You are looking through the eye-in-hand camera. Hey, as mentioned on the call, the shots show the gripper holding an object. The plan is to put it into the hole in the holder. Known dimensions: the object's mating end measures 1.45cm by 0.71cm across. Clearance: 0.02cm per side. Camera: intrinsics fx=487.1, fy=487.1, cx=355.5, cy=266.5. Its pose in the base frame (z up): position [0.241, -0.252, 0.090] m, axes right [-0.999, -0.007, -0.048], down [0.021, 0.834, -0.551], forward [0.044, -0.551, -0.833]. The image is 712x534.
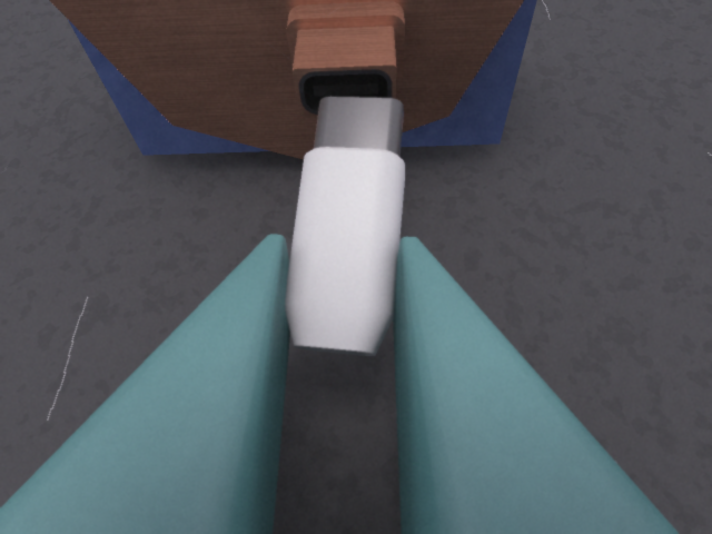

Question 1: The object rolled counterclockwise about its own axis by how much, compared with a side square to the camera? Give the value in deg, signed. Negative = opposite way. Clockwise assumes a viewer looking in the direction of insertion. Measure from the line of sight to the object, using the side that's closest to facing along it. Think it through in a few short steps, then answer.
Across its tip, its midline runs from (321, 107) to (403, 109)
Square to the camera, that would run from (320, 103) to (403, 113)
So it's rolled about 9° counterclockwise
Answer: 9
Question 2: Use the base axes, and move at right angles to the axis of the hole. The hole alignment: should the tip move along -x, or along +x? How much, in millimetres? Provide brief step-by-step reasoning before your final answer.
Move right ≈ -2.9 mm, along [-1.00, 0.00, -0.06]
Move farther from the camera ≈ -0.3 mm, along [0.06, 0.00, -1.00]
x: -2.9 × -1.0 + -0.3 × 0.06 = 2.9 mm
Answer: 2.9 mm +x
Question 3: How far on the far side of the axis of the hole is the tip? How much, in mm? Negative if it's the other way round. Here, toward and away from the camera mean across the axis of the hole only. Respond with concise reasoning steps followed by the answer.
Tip at (362, 108), hole at (345, 92)
Gap along the axis ≈ 3.7 mm
Pushed straight in, it lands at (362, 94)
Its miss has a component of 1.5 px farther from the camera
Scale that way ≈ 4.76 px/mm
Offset = 1.5 / 4.76 = 0.3 mm
Answer: 0.3
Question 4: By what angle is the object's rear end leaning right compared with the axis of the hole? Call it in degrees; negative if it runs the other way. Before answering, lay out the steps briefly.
Tip at (362, 108)
30 mm back along its center line: (343, 275)
If it were straight, that would be at (362, 248)
The difference has a component of 17.9 px left
At about 6.67 px/mm, that's 17.9 / 6.67 = 2.7 mm
Its rear end leans asin(2.7 / 30) = 5° that way, so its tip points right
Answer: -5
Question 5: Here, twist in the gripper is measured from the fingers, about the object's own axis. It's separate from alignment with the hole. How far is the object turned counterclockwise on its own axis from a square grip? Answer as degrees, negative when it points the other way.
7
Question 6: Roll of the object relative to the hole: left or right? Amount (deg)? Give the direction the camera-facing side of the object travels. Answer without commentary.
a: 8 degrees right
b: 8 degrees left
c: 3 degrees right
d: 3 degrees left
d
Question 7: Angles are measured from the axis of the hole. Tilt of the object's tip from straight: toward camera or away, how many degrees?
Toward, 19°
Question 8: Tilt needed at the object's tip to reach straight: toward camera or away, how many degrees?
Away, 19°
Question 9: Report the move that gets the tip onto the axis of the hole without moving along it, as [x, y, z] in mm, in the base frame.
[2.9, 0.0, 0.5]
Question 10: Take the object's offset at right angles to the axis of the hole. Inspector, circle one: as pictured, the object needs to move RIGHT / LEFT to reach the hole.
Left
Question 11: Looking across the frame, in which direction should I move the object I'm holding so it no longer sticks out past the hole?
To the left.
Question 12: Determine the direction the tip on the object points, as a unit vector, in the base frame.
[-0.11, -0.94, 0.32]
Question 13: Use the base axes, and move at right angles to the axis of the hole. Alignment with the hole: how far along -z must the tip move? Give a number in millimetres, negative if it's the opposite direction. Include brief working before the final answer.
Move right ≈ -2.9 mm, along [-1.00, 0.00, -0.06]
Move farther from the camera ≈ -0.3 mm, along [0.06, 0.00, -1.00]
z: -2.9 × -0.06 + -0.3 × -1.0 = 0.5 mm
Answer: -0.5
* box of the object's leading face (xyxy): [317, 95, 403, 120]
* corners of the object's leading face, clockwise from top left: (317, 95), (403, 97), (403, 120), (324, 118)
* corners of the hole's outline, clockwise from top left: (301, 76), (387, 72), (387, 108), (307, 111)
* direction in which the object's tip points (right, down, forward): [0.10, -0.96, 0.24]
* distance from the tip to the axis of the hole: 2.9 mm
